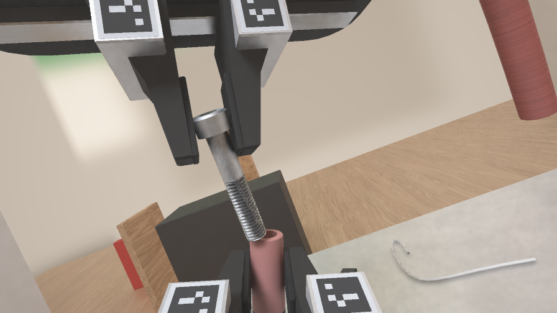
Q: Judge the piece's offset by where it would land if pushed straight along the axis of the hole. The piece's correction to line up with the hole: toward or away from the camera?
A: Away
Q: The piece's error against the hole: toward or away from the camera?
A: Toward
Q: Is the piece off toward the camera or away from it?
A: toward
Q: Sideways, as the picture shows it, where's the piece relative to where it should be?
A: Too far left
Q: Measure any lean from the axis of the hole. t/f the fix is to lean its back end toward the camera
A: false
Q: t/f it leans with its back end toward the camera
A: true
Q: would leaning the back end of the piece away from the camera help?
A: yes
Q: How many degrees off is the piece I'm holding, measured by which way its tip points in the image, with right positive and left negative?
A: 17°
